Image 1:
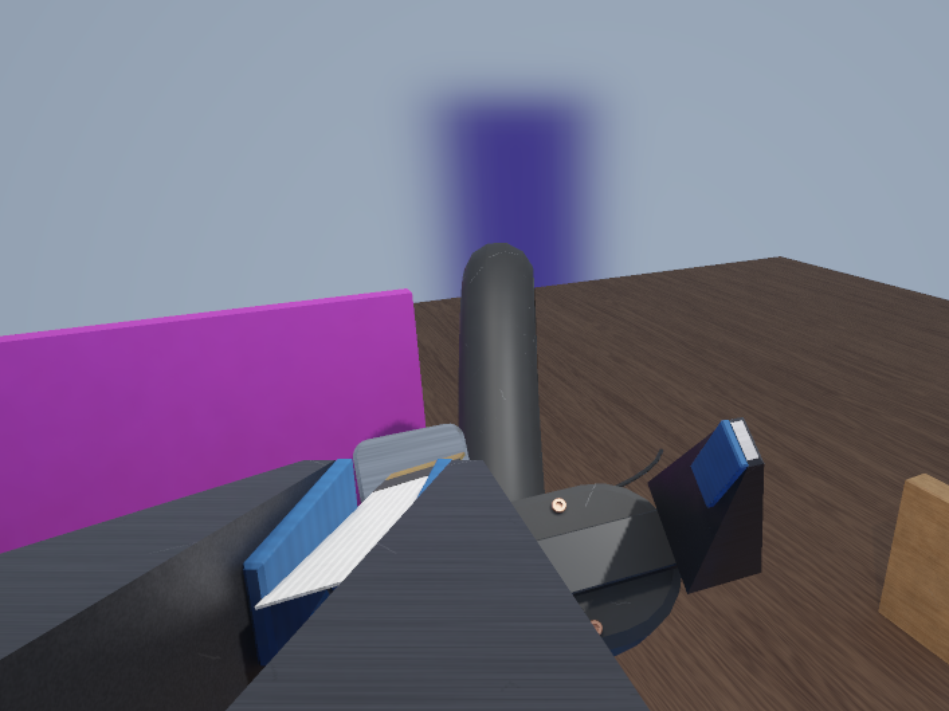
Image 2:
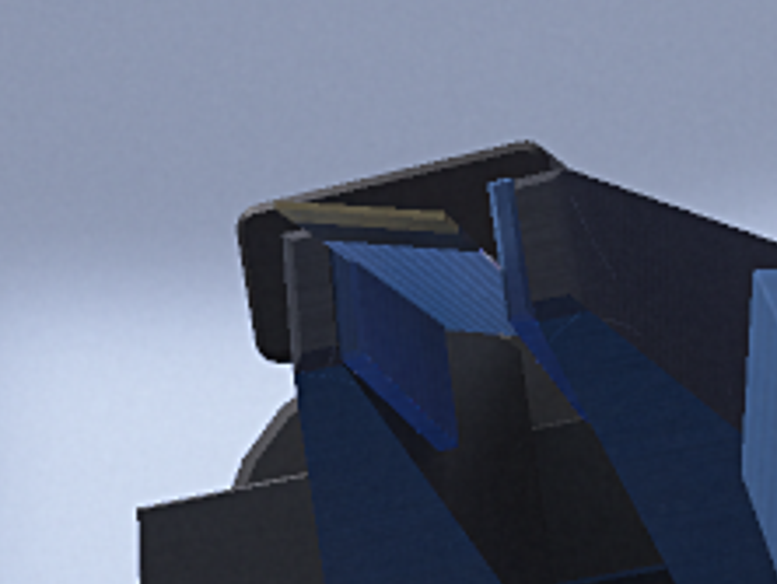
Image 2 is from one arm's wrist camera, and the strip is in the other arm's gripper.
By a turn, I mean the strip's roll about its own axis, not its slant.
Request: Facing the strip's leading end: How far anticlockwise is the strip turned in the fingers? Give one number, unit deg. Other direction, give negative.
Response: -17
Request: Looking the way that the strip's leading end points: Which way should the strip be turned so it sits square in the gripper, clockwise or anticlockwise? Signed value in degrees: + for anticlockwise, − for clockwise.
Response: -17
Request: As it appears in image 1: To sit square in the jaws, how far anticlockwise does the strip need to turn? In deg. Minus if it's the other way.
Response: -17
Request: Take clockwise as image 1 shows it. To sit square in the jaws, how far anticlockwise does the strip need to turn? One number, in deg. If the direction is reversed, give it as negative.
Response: -17
